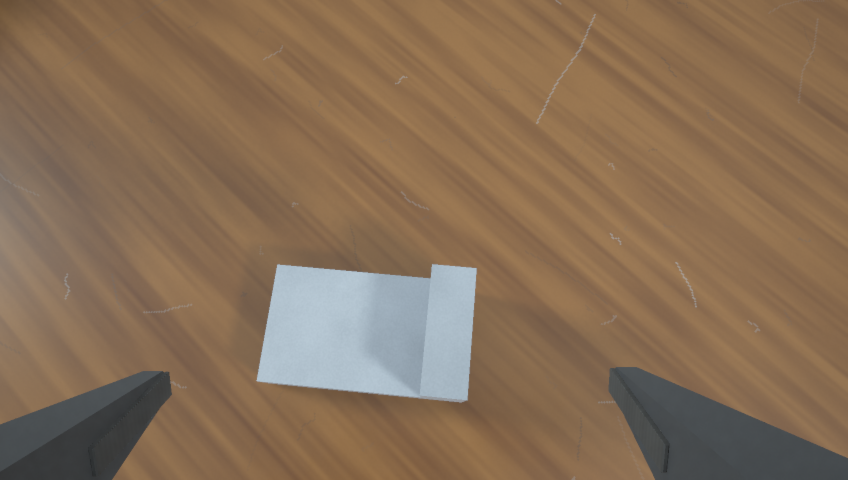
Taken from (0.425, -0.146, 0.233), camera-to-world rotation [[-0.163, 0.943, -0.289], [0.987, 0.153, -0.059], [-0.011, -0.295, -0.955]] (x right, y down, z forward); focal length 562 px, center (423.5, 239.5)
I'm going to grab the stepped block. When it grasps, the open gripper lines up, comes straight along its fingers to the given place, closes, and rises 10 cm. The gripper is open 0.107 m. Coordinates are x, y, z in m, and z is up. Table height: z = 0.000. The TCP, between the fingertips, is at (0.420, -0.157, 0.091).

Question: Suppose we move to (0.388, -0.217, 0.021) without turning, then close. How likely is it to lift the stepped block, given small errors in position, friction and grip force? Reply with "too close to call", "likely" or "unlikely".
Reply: unlikely

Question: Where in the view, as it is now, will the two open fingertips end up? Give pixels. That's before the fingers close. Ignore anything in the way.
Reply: (126, 282) and (402, 280)

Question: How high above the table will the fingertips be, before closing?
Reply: 0.021 m
